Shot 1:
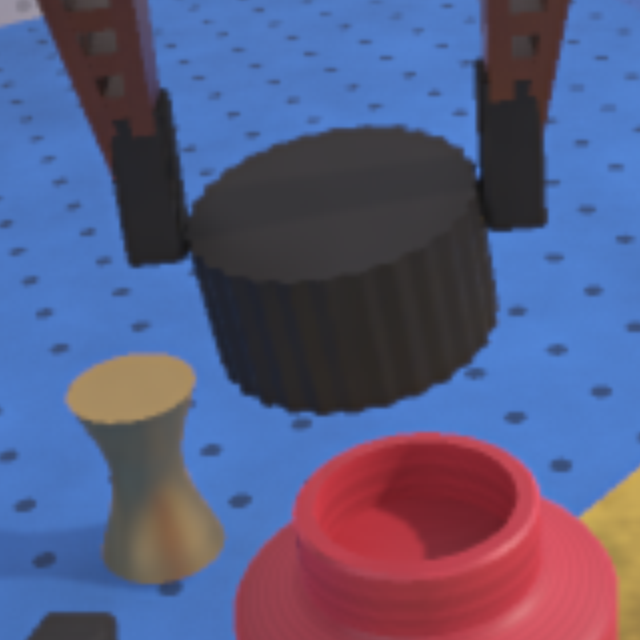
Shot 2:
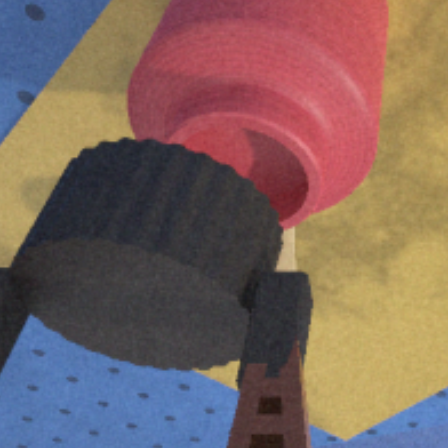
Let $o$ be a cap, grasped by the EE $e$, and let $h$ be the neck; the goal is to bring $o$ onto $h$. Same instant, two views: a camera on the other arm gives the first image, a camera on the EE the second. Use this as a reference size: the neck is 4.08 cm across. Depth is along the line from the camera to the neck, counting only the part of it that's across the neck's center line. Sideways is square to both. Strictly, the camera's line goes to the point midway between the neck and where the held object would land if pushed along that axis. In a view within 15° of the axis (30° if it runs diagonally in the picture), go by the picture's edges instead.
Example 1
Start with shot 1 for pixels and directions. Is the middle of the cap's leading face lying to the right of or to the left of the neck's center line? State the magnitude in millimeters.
left, 6 mm

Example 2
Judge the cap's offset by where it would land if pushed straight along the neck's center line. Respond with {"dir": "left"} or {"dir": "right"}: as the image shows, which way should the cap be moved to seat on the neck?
{"dir": "right"}

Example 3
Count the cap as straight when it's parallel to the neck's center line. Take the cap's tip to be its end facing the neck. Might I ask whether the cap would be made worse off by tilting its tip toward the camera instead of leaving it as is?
No

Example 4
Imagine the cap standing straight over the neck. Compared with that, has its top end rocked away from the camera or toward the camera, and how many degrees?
Toward the camera, 5 degrees.

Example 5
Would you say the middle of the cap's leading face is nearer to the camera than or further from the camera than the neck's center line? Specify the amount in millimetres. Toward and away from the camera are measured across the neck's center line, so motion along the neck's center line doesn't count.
further, 13 mm

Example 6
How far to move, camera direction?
13 mm toward the camera.

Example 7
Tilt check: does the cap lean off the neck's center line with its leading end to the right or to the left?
right

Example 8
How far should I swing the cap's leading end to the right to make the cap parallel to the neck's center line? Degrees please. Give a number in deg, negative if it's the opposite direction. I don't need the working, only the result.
-5
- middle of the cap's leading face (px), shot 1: (358, 325)
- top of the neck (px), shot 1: (415, 498)
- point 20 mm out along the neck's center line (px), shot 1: (405, 395)
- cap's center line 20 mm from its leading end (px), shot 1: (335, 221)
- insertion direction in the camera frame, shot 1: [0.05, 0.83, 0.56]
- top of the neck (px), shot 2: (241, 180)
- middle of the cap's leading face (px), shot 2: (176, 216)
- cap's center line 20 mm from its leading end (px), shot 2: (143, 294)
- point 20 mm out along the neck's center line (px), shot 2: (224, 237)
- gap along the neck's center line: 26 mm
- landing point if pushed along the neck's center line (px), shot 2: (204, 139)
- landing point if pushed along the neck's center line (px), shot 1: (372, 459)
